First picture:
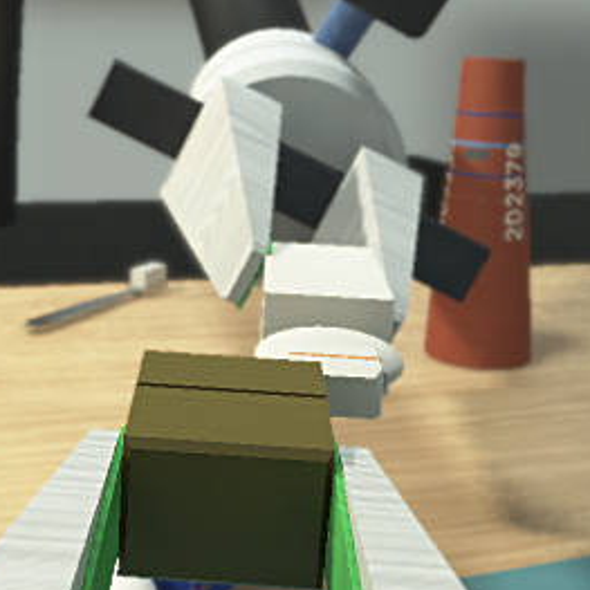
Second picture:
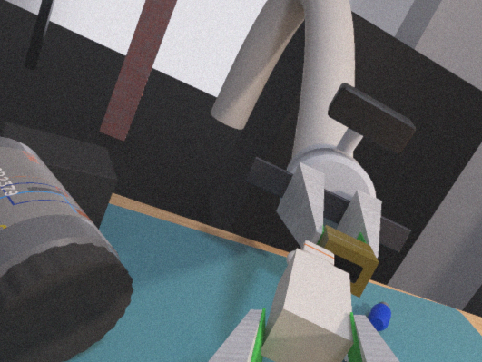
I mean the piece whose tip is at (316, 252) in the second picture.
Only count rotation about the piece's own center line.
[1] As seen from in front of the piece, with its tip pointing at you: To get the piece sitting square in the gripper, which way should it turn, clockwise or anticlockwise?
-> clockwise

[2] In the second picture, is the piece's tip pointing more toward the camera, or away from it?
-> away
